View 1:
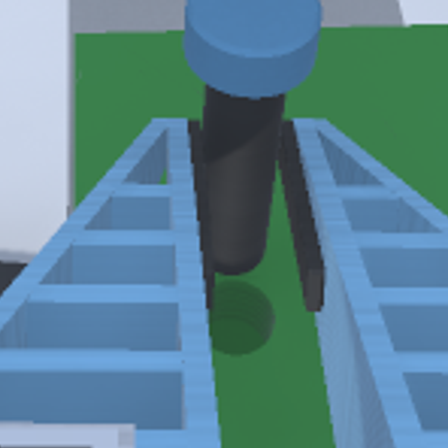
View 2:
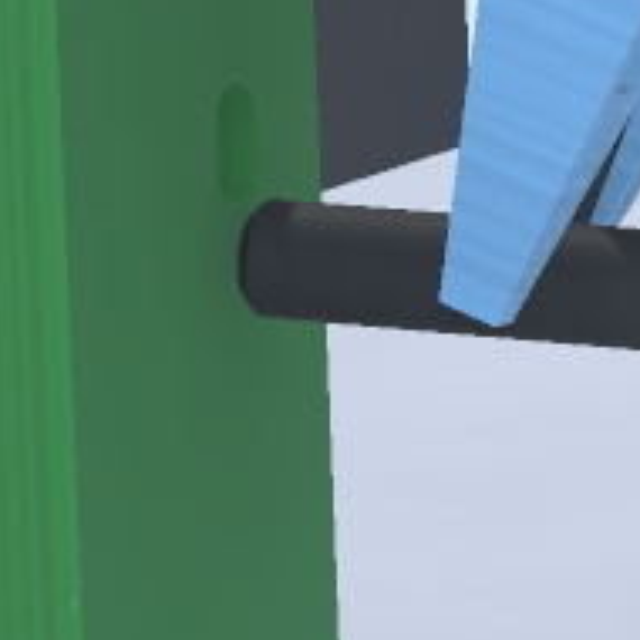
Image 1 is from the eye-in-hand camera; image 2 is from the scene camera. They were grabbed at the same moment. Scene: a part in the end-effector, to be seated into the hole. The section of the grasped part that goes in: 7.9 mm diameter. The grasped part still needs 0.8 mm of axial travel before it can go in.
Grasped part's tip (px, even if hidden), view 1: (229, 250)
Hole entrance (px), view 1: (234, 316)
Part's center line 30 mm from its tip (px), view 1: (247, 65)
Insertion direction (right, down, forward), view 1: [-0.01, 0.70, 0.71]
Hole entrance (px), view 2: (236, 144)
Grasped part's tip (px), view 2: (251, 256)
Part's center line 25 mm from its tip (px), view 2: (612, 287)
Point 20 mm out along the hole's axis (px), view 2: (524, 142)
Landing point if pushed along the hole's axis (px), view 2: (241, 256)
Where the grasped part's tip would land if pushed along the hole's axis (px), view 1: (228, 253)
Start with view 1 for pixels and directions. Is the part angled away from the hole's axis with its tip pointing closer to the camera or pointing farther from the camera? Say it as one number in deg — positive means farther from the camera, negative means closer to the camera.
-5
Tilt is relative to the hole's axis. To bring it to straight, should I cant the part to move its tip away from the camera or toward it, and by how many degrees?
Tip away from the camera, 5°
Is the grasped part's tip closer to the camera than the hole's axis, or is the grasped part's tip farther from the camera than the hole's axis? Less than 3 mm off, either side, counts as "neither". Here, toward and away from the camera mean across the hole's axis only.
Farther
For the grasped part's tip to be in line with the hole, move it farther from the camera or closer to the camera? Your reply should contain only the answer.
Closer
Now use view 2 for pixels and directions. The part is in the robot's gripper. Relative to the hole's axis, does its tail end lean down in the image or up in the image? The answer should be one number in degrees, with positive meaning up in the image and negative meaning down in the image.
-5
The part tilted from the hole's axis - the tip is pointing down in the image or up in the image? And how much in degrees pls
Up, 5°
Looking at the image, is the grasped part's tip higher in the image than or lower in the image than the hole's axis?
Lower
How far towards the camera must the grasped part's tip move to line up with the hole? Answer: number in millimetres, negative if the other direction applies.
0.9
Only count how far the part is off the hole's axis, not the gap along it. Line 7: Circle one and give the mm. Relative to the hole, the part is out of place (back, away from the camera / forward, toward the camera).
Back, away from the camera, 0.9 mm
